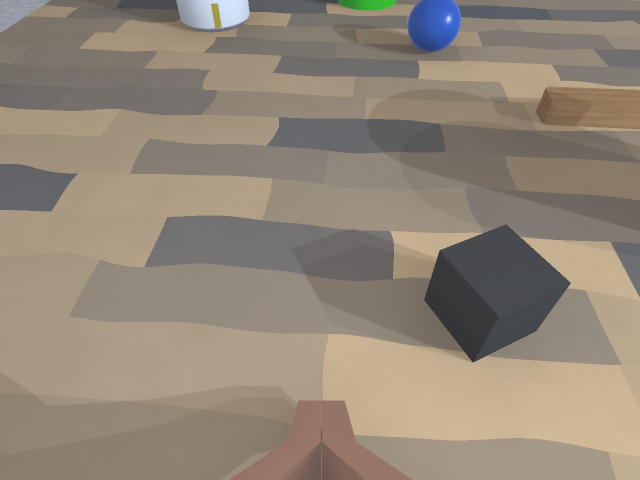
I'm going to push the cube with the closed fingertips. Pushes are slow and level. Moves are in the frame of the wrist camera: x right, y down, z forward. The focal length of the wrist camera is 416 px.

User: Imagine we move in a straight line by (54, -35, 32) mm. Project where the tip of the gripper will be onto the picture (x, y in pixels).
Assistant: (452, 302)

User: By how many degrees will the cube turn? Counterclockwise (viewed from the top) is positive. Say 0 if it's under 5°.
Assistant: -12
